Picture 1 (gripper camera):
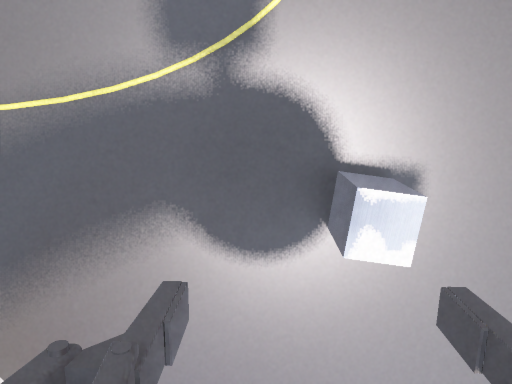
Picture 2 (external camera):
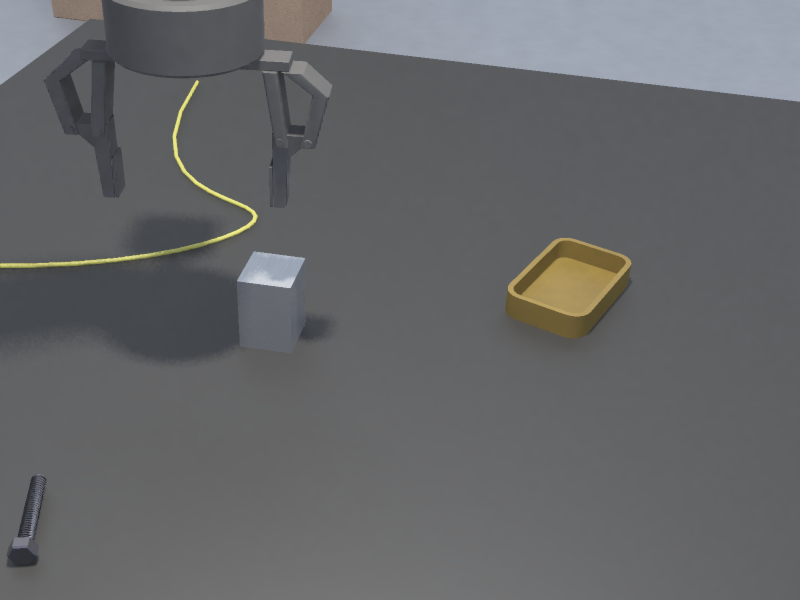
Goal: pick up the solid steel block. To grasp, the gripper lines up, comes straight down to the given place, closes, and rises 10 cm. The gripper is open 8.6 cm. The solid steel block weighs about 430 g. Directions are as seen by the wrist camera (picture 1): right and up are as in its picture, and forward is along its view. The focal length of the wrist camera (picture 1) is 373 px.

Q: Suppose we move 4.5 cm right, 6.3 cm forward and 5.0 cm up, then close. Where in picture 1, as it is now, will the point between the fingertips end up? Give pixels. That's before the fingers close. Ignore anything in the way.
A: (381, 169)

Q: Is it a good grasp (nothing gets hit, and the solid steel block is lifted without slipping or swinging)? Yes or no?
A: No
